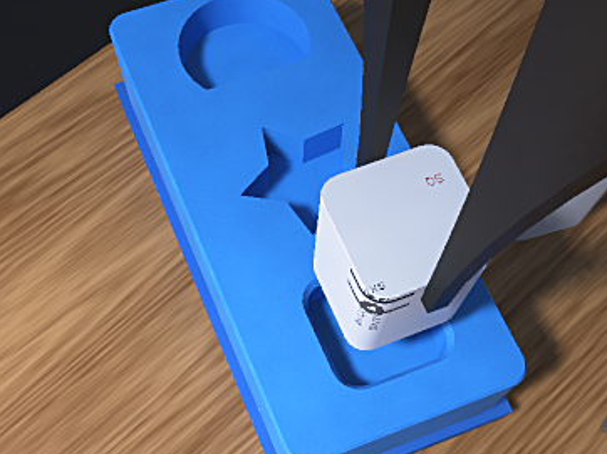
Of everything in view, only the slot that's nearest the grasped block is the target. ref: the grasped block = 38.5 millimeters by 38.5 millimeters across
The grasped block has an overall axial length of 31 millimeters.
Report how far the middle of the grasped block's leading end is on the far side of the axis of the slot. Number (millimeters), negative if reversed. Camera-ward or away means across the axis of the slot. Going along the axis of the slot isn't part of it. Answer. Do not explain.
5.2
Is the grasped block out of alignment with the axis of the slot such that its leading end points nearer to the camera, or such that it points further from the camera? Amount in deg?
1° further
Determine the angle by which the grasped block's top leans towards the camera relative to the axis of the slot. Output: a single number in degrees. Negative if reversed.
1
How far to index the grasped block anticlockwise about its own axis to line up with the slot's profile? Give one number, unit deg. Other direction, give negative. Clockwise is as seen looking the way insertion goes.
0
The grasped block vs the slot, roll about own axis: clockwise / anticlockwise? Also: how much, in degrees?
0°
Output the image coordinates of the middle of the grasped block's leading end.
[384, 284]
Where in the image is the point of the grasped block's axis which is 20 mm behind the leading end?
[398, 245]
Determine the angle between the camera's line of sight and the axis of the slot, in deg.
32
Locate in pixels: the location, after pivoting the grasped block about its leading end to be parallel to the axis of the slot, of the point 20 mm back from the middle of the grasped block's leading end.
[398, 243]
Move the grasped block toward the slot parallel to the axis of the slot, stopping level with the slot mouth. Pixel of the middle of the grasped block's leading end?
[377, 304]
